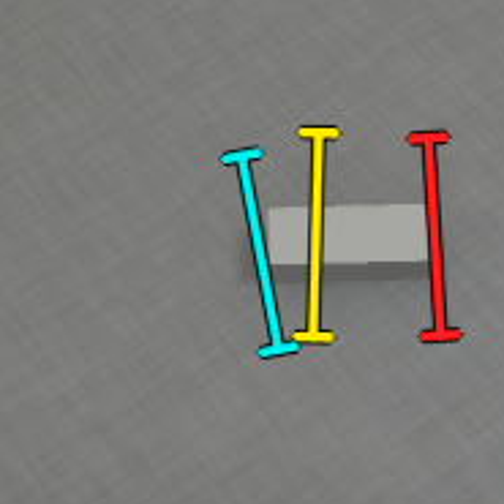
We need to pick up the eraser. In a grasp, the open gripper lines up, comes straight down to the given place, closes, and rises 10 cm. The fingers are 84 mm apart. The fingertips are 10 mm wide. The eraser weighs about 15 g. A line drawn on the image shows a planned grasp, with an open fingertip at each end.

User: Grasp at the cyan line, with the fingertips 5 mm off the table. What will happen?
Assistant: It slips out as the fingers close.
